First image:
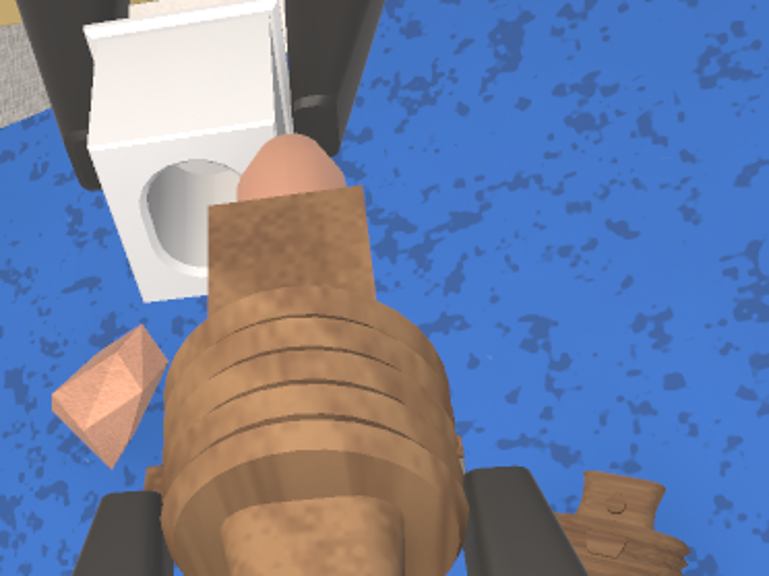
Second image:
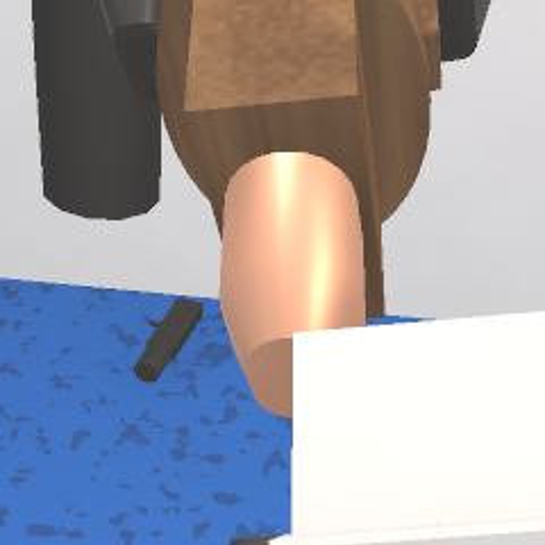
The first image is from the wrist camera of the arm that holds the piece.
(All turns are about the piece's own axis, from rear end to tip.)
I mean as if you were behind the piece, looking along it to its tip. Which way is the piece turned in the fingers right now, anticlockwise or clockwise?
anticlockwise
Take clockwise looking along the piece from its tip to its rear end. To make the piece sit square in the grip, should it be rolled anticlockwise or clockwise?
anticlockwise
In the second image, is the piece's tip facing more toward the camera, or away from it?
toward
